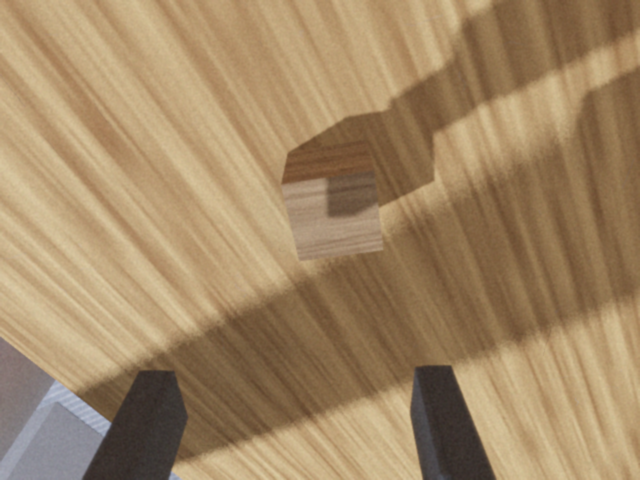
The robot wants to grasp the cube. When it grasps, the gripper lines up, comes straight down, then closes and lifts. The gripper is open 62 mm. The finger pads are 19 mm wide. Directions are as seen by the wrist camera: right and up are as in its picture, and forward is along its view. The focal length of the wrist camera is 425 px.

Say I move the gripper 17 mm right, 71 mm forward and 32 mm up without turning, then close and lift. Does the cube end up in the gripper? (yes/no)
no
